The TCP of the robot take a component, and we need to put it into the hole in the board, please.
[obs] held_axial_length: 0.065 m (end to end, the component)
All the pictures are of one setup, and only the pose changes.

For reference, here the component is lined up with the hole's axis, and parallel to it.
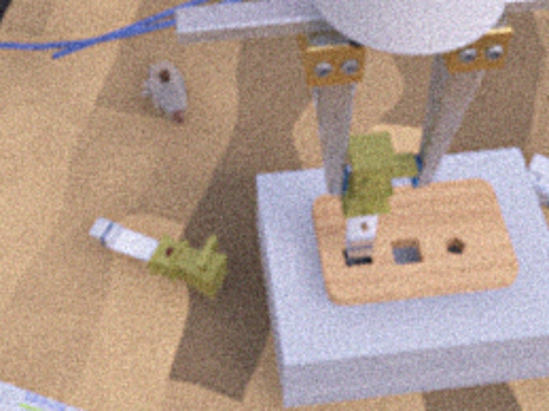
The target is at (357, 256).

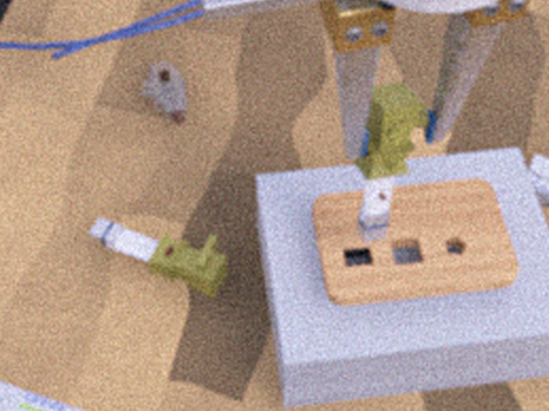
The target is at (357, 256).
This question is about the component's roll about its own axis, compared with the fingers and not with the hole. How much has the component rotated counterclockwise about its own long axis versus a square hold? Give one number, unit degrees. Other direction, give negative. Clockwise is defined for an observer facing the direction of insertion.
+9
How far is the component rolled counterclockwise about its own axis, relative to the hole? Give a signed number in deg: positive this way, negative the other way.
+14
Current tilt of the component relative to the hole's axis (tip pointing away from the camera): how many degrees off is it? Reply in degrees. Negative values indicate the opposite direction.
-17
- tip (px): (370, 235)
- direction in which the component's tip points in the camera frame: [-0.06, 0.79, 0.61]

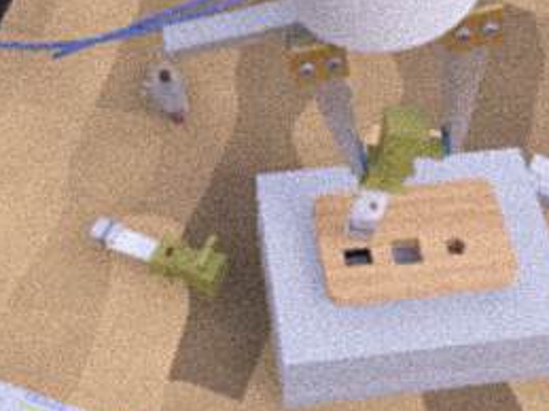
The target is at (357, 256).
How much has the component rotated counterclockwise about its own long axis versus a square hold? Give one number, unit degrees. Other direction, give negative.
-7
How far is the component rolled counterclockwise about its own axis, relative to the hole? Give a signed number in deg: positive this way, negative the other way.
-9
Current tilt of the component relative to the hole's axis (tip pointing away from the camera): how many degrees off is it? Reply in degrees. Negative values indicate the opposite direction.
-8
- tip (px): (357, 234)
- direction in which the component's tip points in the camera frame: [-0.20, 0.65, 0.73]

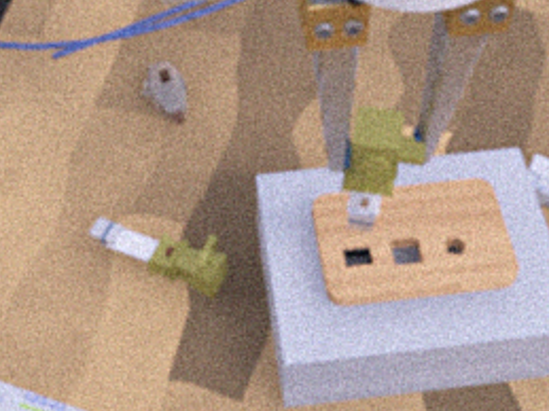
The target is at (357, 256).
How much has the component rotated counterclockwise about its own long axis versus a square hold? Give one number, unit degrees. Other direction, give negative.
-16
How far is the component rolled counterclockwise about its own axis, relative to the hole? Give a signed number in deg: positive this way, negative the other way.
-16
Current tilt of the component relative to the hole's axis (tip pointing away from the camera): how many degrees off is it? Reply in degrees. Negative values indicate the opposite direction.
+5
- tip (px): (359, 223)
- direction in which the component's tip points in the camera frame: [-0.01, 0.51, 0.86]

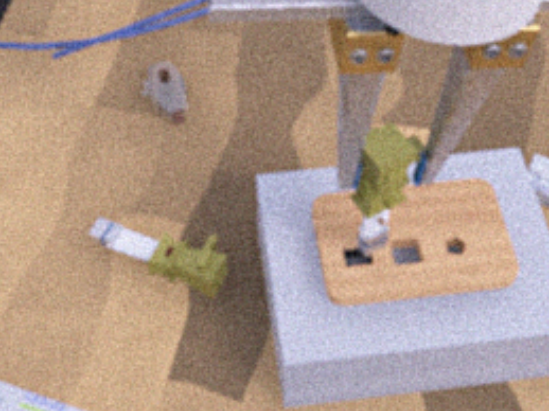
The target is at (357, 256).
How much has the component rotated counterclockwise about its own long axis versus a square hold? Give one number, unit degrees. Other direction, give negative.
+23
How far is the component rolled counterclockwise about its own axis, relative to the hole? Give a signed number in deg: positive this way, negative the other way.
+23
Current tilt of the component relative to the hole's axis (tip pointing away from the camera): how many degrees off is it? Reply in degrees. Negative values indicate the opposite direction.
0
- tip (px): (371, 245)
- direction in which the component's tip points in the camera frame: [0.01, 0.59, 0.81]

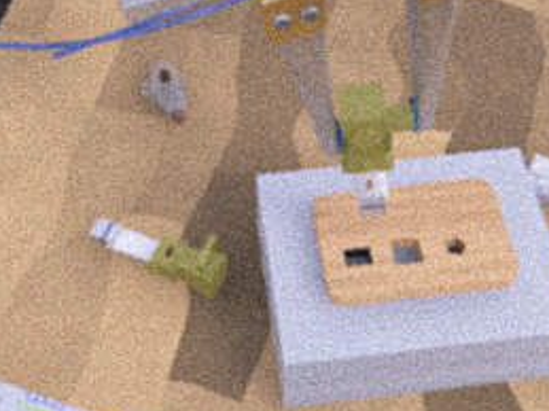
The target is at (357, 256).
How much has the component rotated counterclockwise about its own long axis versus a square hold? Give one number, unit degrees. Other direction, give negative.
-14
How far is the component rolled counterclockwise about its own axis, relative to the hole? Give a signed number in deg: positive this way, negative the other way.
-8
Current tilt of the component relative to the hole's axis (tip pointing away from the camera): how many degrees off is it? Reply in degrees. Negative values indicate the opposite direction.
+2
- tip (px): (373, 209)
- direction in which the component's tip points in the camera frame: [0.16, 0.57, 0.81]

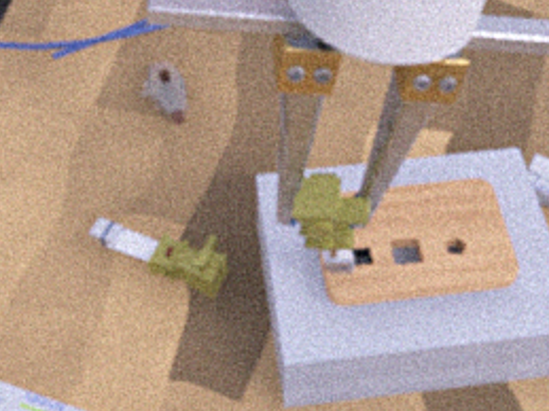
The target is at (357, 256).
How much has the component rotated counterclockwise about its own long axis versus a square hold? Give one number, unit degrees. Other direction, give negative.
-8
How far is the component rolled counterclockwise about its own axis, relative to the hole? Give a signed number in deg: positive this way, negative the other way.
-15
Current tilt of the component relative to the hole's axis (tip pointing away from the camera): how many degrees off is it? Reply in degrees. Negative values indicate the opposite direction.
+11
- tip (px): (341, 266)
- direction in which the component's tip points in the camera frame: [0.20, 0.44, 0.88]
